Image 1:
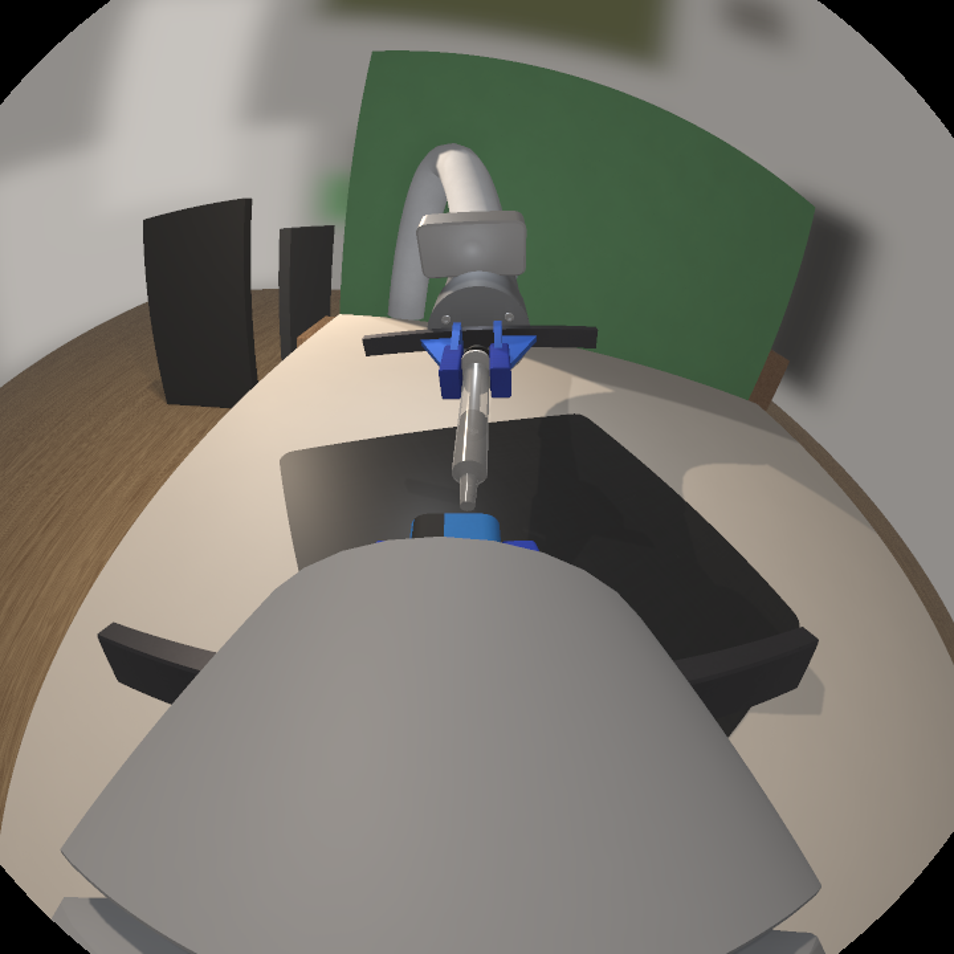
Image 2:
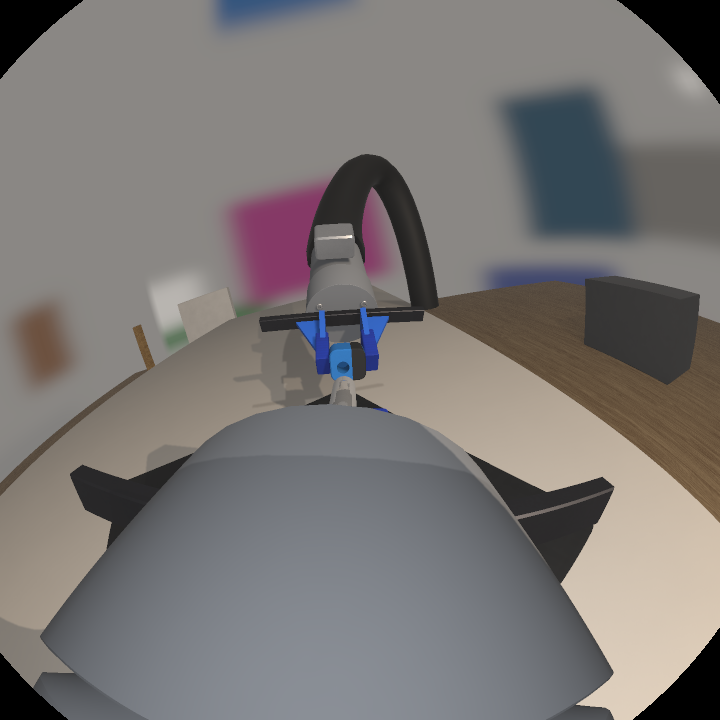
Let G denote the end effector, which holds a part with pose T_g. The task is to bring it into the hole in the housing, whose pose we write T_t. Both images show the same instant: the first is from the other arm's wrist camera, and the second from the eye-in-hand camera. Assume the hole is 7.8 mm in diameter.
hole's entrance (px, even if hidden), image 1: (467, 542)
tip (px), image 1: (467, 506)
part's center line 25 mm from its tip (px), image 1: (471, 451)
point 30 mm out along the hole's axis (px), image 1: (467, 473)
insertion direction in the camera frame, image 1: [0.00, 0.64, -0.77]
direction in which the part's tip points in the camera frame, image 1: [-0.06, 0.73, -0.69]
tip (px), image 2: (344, 379)
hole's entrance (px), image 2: (343, 367)
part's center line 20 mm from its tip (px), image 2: (343, 390)
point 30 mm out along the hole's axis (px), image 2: (345, 387)
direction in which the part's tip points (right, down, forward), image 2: [0.00, -0.22, 0.98]
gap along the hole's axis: 16.2 mm
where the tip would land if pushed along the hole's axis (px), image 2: (343, 370)
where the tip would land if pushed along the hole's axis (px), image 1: (467, 546)

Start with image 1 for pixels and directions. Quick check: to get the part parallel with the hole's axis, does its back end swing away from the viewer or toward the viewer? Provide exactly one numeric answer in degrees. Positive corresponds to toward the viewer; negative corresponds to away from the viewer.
-7.2

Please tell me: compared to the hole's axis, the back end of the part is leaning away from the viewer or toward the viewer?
toward

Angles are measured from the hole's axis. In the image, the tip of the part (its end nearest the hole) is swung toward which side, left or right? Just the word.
left

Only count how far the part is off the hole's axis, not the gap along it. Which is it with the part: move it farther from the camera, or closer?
Move it closer to the camera, 1.6 mm.

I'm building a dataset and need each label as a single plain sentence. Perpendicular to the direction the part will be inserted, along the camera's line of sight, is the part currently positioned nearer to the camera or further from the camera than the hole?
It is positioned further from the camera.
